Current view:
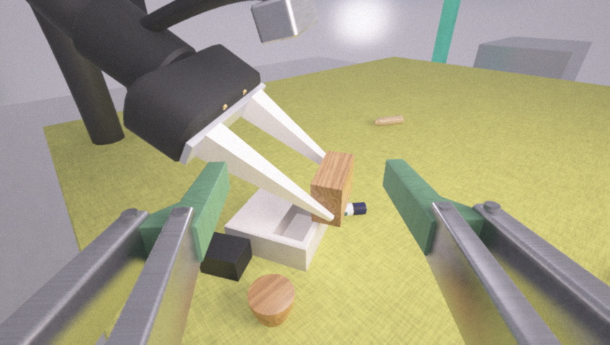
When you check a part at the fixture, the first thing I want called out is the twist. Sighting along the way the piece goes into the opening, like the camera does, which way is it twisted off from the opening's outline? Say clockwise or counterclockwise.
counterclockwise

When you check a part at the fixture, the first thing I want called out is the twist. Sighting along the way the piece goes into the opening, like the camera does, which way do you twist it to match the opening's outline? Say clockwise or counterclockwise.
clockwise

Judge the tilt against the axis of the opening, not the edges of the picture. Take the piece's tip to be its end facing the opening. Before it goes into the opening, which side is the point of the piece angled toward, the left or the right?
It's angled toward the right.

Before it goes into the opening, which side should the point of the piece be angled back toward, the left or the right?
It should be angled back toward the left.

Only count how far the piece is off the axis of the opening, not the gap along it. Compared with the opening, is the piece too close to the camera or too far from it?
Too far

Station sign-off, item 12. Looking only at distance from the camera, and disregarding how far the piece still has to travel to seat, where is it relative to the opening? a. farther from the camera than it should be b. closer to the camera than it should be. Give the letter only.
a

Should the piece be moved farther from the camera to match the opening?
No

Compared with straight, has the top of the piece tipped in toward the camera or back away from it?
It has tipped 6 degrees in toward the camera.

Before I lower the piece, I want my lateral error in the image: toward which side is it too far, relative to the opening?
The right.

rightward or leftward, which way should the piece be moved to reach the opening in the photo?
leftward
